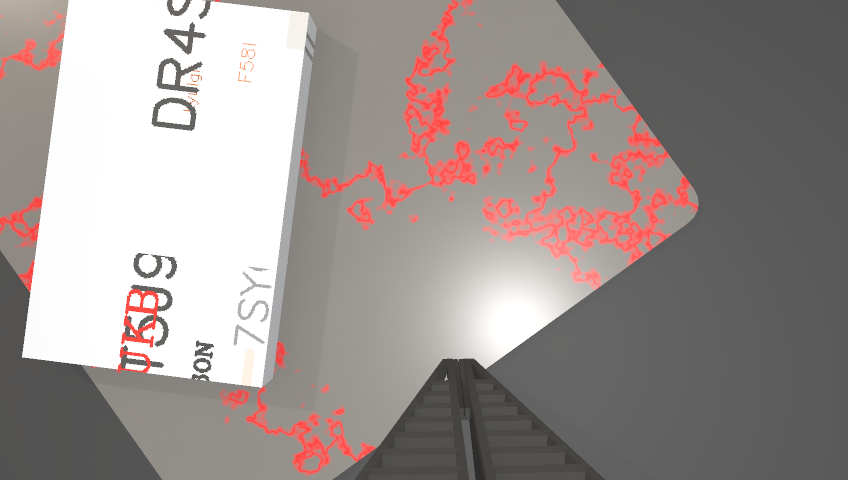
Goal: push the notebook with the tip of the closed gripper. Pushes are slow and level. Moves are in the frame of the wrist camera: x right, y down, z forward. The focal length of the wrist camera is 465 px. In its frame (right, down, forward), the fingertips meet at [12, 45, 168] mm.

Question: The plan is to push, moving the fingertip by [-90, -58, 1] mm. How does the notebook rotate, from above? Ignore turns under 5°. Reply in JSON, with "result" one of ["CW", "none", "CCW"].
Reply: {"result": "none"}
